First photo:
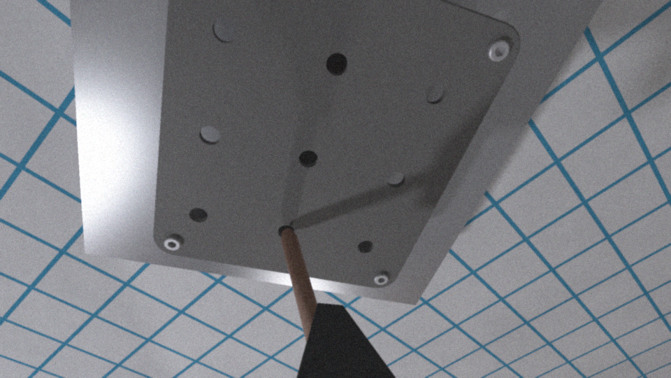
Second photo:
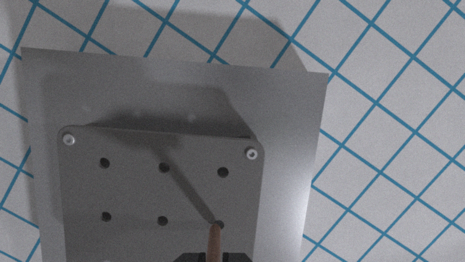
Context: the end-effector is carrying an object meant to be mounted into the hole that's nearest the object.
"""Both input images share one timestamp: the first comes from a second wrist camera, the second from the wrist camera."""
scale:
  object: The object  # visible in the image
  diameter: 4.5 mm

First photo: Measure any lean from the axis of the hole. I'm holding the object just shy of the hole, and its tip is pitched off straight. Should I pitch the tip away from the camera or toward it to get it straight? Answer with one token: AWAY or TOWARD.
AWAY
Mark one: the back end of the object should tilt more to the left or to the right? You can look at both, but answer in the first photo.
left
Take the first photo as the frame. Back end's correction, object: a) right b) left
b
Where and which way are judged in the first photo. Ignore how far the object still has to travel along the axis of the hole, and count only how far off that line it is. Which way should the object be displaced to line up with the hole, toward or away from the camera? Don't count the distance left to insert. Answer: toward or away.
away
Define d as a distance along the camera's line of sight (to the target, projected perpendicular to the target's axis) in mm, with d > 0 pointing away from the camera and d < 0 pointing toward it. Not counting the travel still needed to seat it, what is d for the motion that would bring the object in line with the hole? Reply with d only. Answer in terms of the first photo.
1.3
